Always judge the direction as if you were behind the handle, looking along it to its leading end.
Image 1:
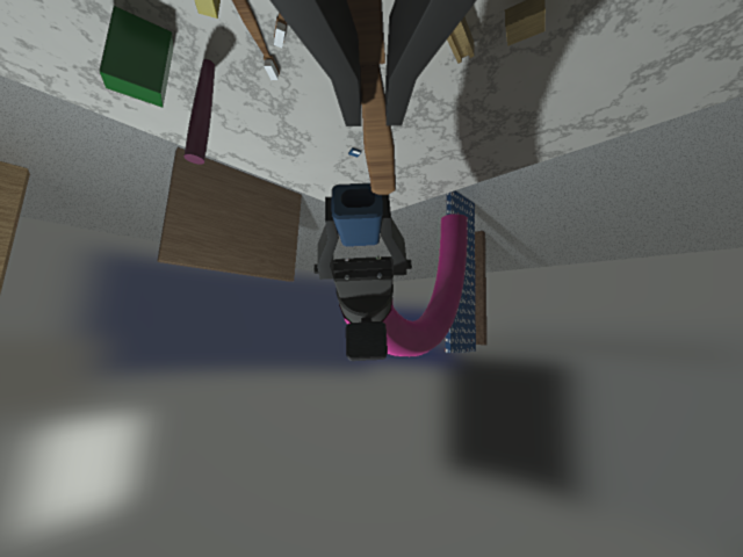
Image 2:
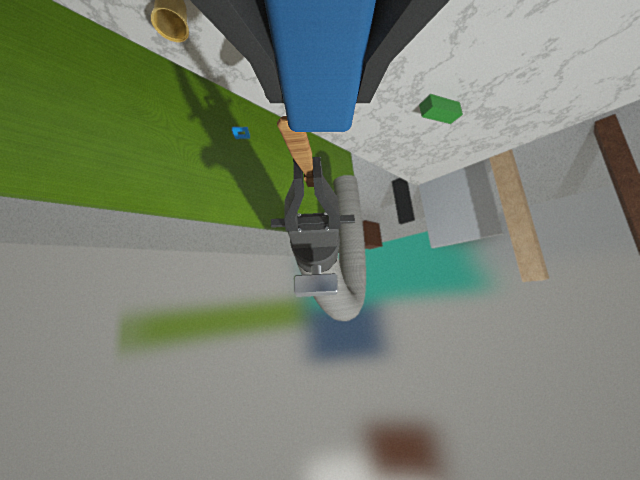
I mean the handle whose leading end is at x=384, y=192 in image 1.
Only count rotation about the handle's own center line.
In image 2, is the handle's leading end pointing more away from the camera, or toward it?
toward
